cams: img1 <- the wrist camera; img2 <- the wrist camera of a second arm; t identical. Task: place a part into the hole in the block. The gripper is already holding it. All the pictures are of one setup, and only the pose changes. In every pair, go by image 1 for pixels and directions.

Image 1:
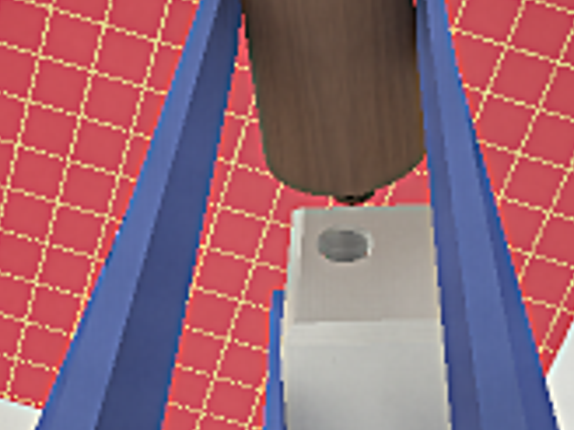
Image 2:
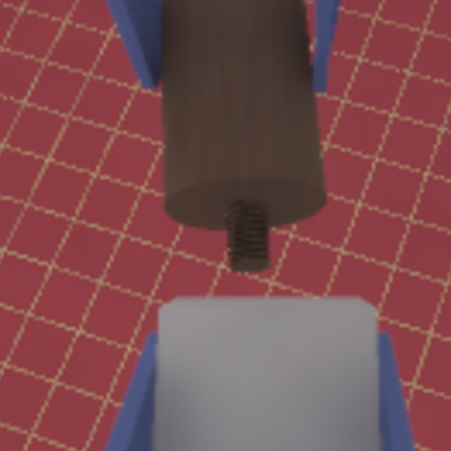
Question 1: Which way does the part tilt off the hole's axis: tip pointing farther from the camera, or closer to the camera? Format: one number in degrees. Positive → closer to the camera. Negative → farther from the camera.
-2
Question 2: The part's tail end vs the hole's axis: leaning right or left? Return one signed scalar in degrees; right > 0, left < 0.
-4

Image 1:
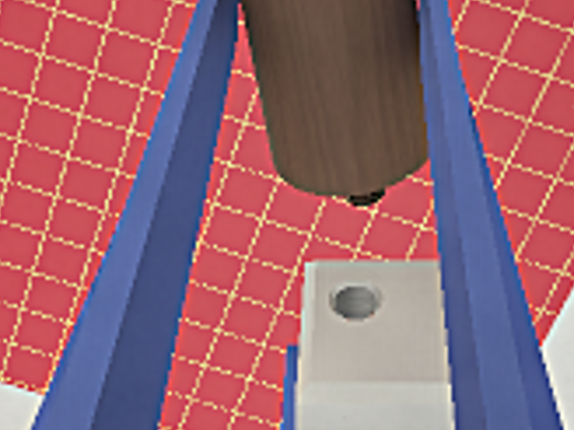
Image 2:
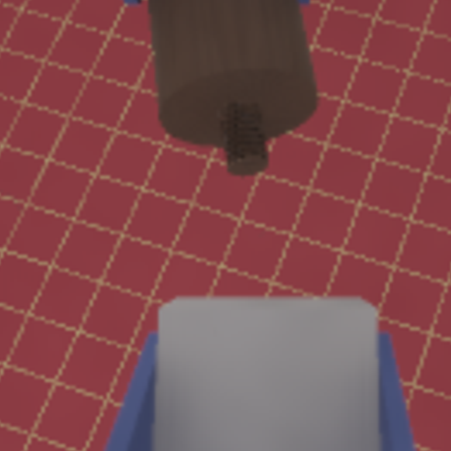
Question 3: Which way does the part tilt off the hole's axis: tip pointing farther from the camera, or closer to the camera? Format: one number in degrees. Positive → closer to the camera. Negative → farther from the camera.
0
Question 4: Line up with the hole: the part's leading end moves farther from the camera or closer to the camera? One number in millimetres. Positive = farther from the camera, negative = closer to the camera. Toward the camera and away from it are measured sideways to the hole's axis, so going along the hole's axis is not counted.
3.8
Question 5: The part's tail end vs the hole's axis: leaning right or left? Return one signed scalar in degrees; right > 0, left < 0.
-9
